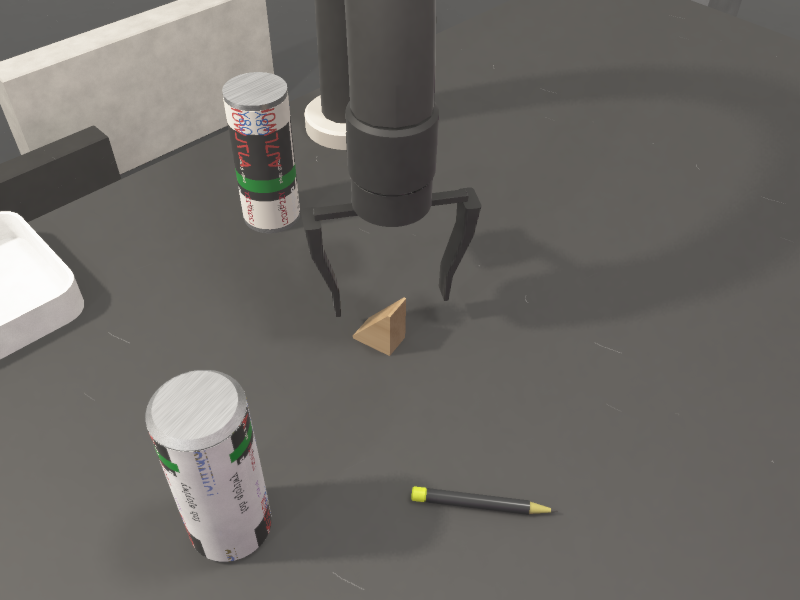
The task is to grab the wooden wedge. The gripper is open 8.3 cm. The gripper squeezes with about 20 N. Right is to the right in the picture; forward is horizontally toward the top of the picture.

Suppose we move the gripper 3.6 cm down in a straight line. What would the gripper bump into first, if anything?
The table
